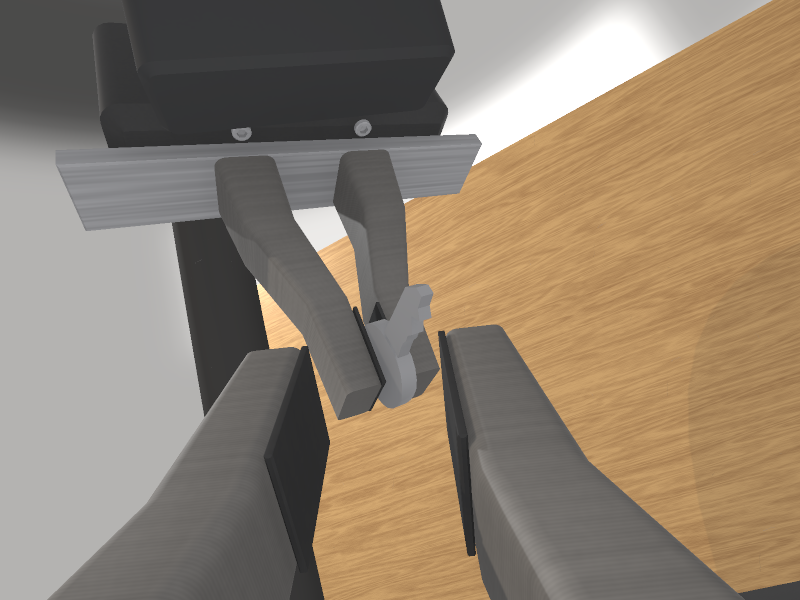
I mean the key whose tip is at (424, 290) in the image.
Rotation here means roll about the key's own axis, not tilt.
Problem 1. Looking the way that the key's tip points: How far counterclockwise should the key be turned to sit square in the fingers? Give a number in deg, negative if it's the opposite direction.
5

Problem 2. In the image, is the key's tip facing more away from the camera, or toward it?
Toward

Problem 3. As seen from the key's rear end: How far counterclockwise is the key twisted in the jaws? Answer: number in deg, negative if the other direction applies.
-5
